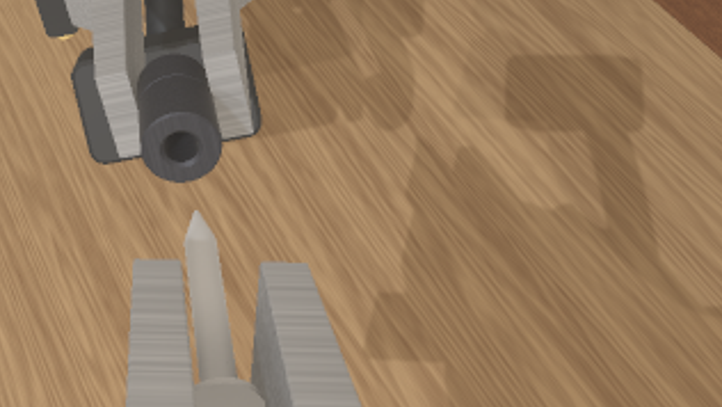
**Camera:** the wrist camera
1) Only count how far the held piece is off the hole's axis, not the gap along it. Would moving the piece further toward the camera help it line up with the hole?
No
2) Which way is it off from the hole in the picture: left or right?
Right
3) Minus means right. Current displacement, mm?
-1.1 mm
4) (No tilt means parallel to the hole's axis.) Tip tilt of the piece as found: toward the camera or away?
As found, the tip is tilted 4.1° toward the camera.
